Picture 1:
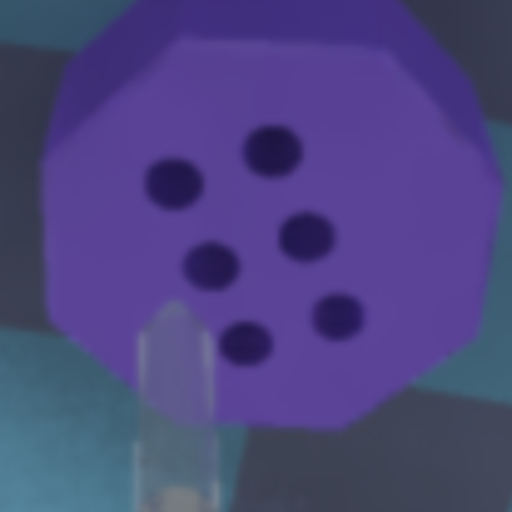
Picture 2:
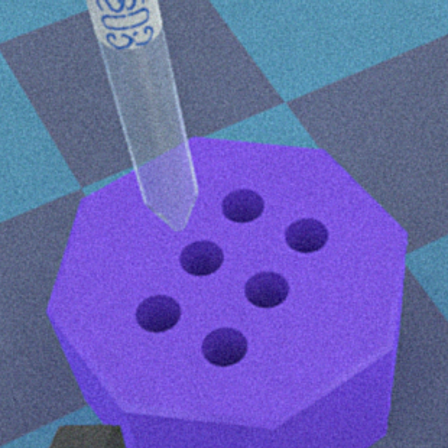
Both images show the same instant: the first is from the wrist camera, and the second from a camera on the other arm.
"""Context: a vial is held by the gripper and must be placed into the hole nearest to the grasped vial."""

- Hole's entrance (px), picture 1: (173, 184)
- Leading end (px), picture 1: (174, 307)
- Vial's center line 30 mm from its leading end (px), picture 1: (177, 471)
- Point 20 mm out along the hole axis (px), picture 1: (167, 258)
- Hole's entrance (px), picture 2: (224, 346)
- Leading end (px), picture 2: (178, 226)
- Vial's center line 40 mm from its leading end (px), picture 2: (123, 6)
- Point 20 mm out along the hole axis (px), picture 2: (212, 283)
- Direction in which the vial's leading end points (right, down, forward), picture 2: [0.03, 0.49, 0.87]
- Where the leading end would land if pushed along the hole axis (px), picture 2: (205, 350)
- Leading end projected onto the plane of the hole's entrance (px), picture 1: (184, 164)

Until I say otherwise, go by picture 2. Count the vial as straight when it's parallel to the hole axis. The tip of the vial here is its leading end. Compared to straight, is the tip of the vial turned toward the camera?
Yes

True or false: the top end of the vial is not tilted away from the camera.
False

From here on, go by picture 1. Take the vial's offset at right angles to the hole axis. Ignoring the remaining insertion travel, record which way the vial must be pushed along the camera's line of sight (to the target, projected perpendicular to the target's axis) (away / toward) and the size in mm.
Away, 3 mm

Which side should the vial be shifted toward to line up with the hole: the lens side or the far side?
the far side

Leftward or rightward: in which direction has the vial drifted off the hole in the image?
Rightward

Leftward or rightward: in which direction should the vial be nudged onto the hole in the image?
Leftward

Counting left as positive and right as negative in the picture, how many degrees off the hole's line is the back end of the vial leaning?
-3°

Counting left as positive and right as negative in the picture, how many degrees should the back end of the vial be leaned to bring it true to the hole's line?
3°
